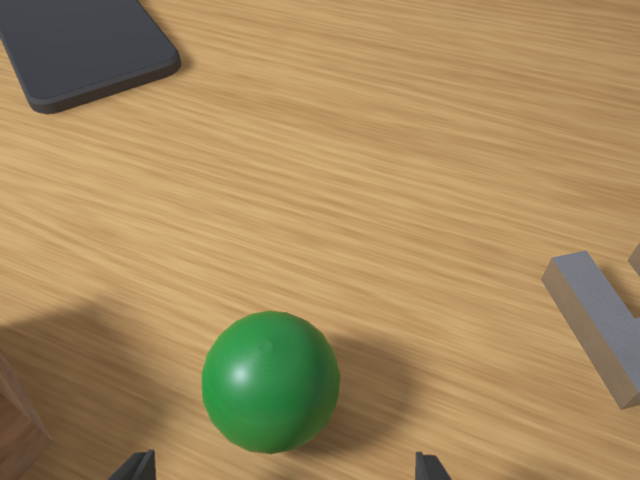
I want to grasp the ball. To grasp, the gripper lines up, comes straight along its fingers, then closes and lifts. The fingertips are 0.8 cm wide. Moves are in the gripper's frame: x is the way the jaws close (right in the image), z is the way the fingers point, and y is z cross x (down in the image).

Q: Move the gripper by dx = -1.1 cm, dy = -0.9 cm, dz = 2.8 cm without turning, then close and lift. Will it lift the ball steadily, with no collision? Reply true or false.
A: true
